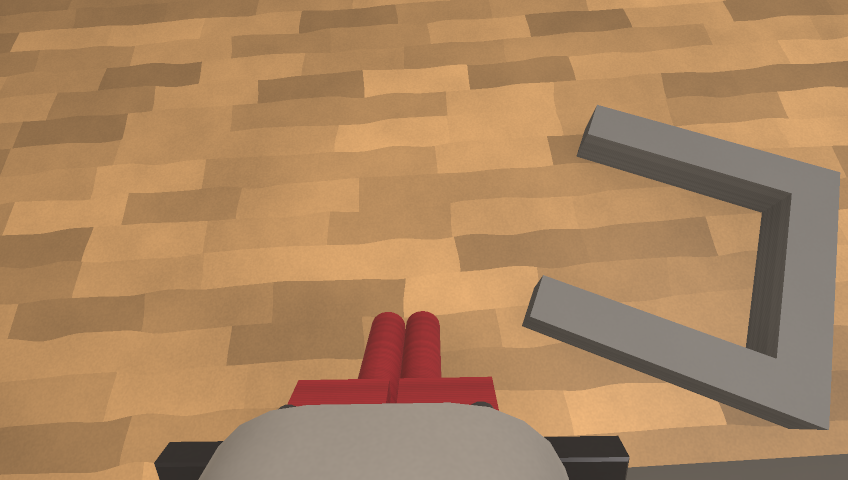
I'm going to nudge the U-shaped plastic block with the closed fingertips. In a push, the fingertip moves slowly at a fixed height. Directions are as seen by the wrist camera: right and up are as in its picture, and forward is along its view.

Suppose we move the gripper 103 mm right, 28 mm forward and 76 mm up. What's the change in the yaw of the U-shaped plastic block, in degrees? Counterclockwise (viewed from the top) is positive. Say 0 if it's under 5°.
-44

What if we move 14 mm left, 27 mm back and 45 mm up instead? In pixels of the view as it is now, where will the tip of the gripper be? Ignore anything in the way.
(347, 190)
